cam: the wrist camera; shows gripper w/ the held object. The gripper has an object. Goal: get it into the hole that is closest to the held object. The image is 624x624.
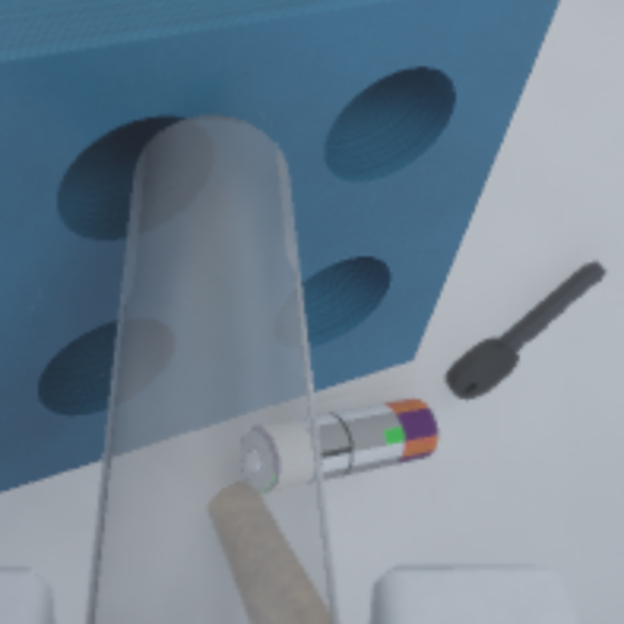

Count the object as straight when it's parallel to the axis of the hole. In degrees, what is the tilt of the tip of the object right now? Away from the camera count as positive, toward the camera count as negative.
+23°
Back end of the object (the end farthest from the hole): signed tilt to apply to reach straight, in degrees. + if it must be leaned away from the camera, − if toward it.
23°
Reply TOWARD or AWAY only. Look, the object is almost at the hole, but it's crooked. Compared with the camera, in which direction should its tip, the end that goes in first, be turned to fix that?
TOWARD
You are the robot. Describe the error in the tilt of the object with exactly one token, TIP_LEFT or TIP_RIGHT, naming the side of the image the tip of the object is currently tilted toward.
TIP_RIGHT
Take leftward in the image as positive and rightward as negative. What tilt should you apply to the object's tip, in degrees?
17°
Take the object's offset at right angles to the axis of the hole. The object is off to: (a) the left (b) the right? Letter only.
b
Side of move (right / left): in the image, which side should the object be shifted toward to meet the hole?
Left
